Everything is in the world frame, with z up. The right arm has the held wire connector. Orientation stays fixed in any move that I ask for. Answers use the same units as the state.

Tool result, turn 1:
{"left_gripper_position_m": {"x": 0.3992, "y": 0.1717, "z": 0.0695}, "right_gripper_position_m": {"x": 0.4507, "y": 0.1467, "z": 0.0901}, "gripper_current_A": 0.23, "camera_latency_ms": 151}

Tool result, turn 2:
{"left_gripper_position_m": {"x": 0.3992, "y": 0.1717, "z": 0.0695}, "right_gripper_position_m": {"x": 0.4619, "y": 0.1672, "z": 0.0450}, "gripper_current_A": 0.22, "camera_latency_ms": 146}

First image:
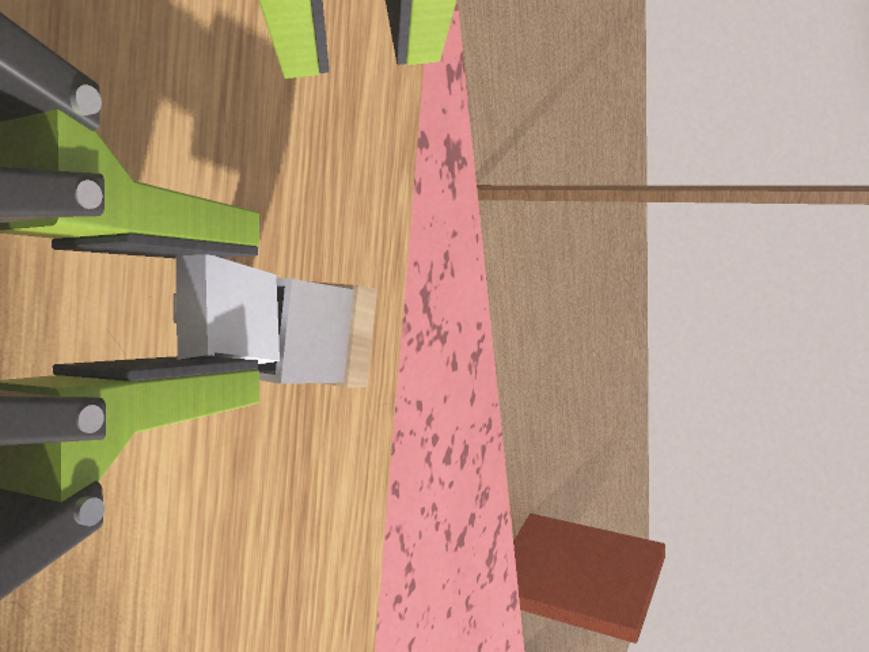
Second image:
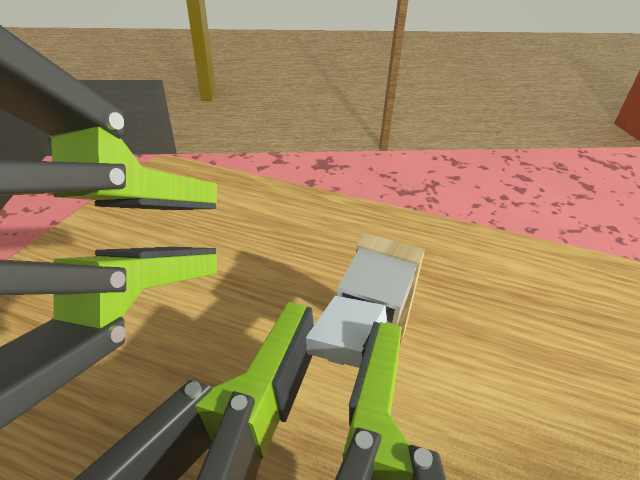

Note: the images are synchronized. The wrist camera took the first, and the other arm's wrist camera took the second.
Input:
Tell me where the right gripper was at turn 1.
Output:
{"x": 0.4507, "y": 0.1467, "z": 0.0901}
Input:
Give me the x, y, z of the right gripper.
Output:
{"x": 0.4619, "y": 0.1672, "z": 0.0450}
